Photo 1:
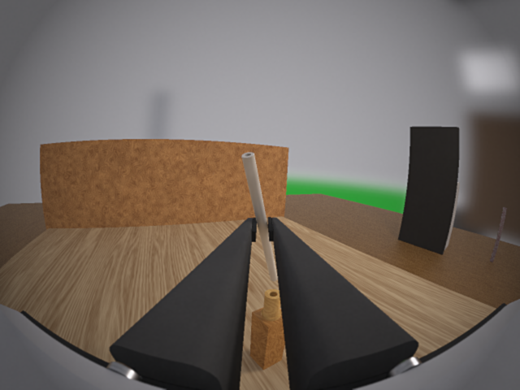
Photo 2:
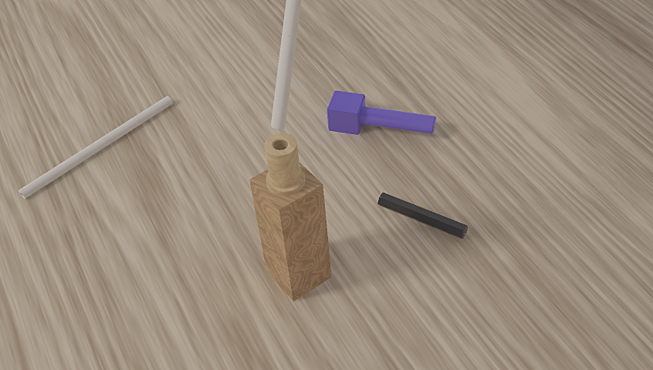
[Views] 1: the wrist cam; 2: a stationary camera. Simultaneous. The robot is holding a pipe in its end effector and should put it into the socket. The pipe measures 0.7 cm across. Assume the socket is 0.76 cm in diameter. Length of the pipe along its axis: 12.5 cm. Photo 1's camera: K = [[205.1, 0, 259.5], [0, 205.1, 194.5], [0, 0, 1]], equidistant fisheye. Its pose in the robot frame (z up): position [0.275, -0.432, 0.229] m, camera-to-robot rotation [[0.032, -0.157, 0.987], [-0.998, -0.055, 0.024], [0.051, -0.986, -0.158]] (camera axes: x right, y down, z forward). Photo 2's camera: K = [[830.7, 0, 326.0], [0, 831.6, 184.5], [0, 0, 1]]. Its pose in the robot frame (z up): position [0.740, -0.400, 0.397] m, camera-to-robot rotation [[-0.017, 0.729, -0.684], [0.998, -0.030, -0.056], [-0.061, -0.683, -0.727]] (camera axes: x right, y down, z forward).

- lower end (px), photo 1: (273, 278)
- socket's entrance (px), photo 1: (273, 293)
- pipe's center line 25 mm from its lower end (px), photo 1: (270, 263)
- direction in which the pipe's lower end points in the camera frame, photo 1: [0.16, 0.80, 0.58]
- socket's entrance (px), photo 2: (280, 143)
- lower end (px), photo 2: (277, 126)
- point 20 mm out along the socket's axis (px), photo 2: (276, 114)
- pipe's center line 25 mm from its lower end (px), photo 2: (284, 76)
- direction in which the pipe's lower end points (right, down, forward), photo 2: [-0.14, 0.93, 0.33]
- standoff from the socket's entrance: 16 mm
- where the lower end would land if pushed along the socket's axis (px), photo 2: (281, 149)
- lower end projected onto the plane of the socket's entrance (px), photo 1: (272, 291)

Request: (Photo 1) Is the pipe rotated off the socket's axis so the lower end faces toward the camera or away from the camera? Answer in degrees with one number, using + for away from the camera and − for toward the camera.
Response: 28.2

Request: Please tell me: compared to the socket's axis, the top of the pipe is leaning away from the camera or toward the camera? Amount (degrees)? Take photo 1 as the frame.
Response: 28.2° toward

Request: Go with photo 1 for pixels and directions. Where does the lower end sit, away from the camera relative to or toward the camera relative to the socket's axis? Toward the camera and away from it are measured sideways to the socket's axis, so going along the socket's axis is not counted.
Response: away

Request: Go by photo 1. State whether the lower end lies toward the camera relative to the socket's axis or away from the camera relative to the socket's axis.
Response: away

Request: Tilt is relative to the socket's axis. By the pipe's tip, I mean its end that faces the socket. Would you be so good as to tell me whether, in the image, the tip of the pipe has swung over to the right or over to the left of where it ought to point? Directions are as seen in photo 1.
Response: It has swung 8.6° over to the right.

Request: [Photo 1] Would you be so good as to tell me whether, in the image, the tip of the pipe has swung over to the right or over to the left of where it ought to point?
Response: It has swung 8.6° over to the right.

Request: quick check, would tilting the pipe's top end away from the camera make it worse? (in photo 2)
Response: yes

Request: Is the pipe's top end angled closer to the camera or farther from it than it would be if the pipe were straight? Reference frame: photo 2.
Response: It's angled farther from the camera.
